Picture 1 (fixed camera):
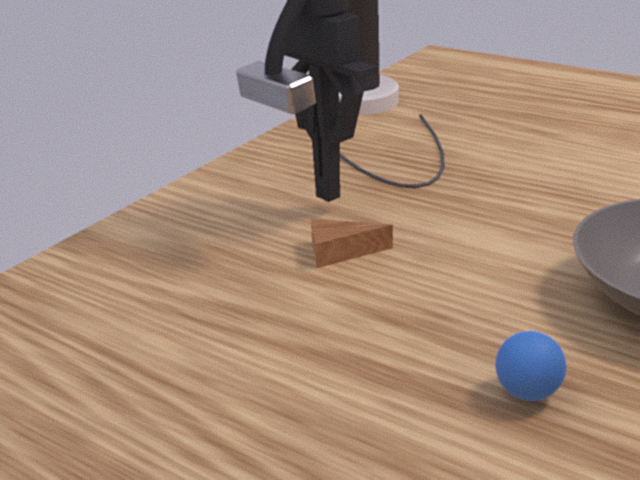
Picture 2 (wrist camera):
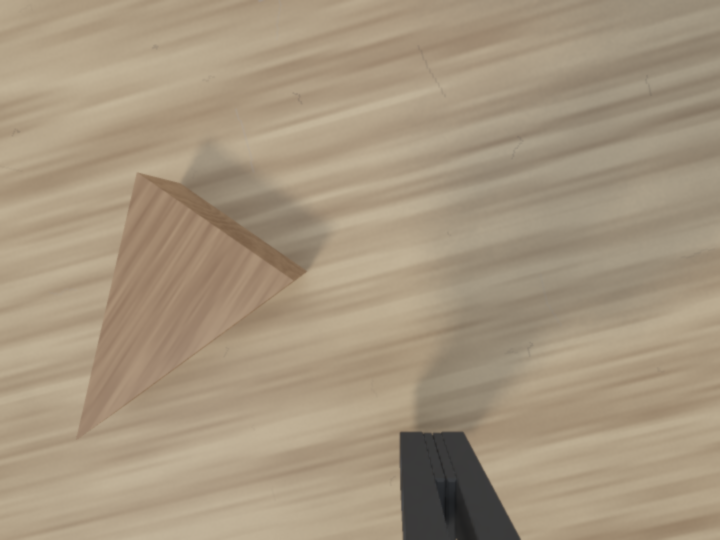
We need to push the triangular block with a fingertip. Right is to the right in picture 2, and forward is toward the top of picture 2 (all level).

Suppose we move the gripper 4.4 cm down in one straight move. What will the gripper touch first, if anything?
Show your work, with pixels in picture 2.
Path of the gripper's tip: (431, 457) to (414, 392)
Height above the table: 1.3 cm to -3.1 cm
After 1.3 cm, a finger hits the table at (432, 411).
Answer: The table
